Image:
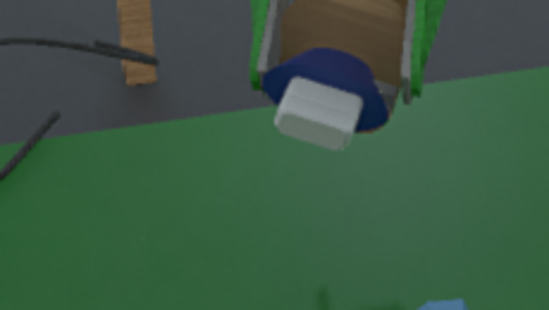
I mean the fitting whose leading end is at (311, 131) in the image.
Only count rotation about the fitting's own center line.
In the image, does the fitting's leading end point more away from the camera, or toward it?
Toward
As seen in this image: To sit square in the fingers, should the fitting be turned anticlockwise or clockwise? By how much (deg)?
Anticlockwise, 17°
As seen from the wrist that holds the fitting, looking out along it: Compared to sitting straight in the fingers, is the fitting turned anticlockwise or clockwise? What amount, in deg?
Anticlockwise, 17°
